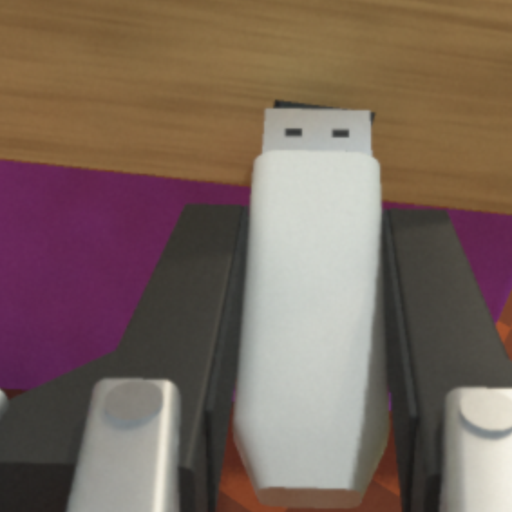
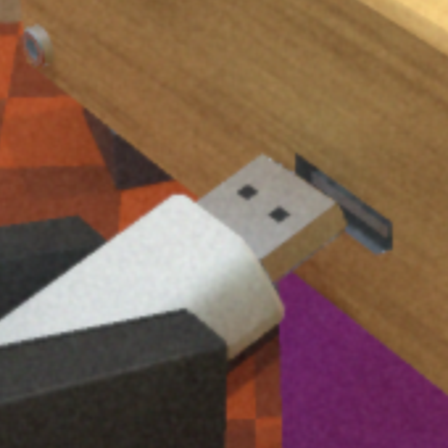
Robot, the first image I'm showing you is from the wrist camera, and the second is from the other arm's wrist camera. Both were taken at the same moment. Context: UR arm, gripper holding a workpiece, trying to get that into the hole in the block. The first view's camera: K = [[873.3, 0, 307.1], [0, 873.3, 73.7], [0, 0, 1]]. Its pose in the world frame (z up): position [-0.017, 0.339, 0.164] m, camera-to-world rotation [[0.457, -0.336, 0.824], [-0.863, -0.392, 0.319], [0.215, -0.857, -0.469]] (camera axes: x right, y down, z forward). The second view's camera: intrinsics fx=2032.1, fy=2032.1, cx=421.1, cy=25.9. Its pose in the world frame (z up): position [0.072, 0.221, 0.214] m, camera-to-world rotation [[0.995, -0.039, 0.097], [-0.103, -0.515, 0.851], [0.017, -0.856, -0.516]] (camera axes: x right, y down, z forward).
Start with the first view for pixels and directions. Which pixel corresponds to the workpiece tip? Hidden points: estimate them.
[317, 118]

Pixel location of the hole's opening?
[322, 121]

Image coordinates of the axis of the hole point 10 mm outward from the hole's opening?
[331, 163]

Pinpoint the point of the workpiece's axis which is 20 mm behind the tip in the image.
[314, 246]

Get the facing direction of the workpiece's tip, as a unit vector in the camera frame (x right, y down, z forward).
[0.02, -0.74, 0.67]

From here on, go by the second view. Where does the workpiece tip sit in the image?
[309, 194]

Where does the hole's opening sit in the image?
[342, 208]

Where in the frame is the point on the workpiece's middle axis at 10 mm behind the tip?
[223, 258]

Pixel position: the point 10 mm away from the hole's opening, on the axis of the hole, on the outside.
[255, 249]

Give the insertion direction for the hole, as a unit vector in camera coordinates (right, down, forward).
[0.76, -0.32, 0.56]

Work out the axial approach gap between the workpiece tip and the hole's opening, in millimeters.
2.7

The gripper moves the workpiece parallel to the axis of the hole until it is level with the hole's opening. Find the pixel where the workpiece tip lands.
[332, 183]

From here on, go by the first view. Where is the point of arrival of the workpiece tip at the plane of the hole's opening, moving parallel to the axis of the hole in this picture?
[315, 107]

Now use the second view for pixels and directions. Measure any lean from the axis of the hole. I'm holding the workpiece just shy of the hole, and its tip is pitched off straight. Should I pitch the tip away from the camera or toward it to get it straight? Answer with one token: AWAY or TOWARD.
AWAY

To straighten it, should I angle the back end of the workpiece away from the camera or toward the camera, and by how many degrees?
Toward the camera, 16 degrees

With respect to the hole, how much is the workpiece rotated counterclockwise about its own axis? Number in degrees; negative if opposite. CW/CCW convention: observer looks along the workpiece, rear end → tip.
13

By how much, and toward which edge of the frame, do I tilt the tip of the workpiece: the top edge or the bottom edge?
11° toward the bottom edge
